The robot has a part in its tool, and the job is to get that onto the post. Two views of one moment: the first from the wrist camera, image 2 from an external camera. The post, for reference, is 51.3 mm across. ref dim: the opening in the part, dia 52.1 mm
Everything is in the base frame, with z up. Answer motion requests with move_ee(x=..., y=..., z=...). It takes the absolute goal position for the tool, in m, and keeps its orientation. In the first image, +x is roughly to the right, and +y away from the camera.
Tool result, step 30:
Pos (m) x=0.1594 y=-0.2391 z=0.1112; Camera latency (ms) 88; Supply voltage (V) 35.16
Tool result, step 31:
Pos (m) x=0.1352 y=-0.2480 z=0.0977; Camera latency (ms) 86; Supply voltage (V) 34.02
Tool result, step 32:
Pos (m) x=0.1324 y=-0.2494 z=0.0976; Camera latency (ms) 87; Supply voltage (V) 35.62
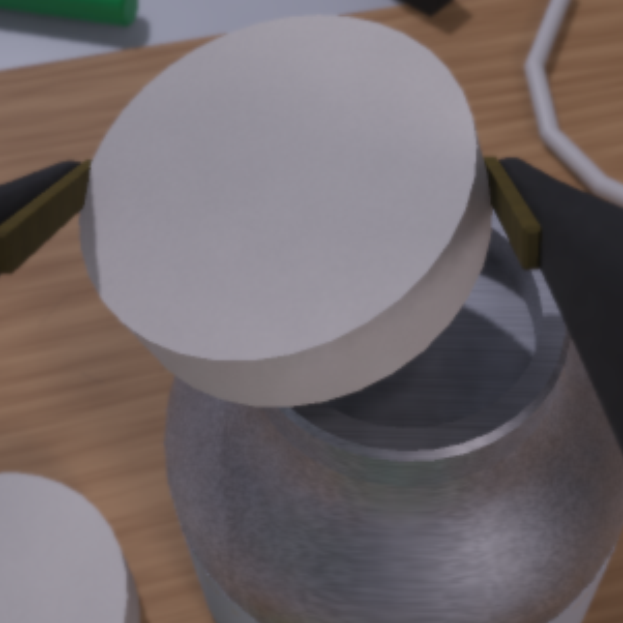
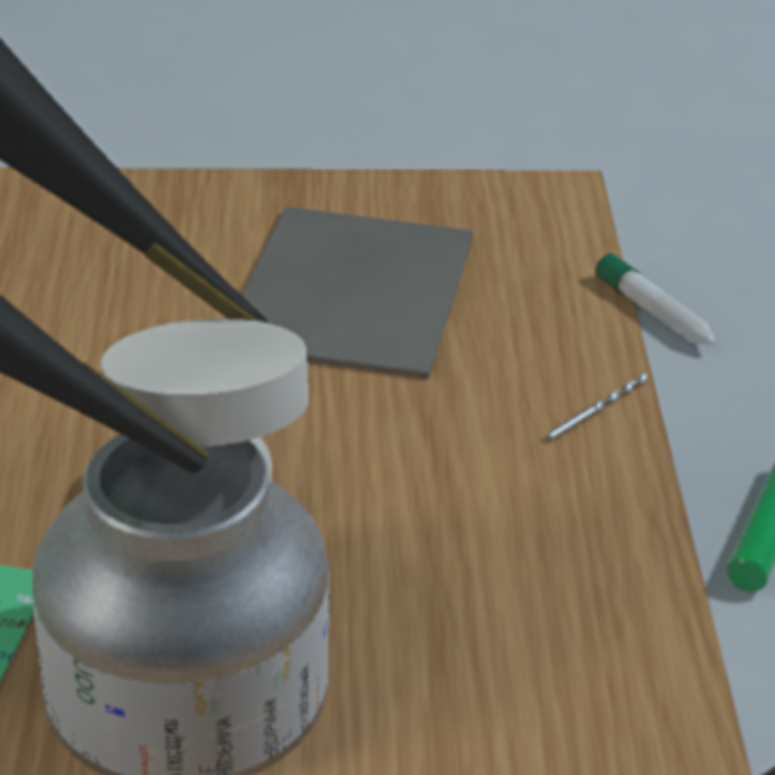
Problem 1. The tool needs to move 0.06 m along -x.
move_ee(x=0.0724, y=-0.2494, z=0.0976)
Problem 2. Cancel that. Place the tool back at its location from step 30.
move_ee(x=0.1594, y=-0.2391, z=0.1112)
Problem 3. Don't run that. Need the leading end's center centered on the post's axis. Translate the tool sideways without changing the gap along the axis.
move_ee(x=0.1480, y=-0.2535, z=0.0976)
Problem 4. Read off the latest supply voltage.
35.62 V
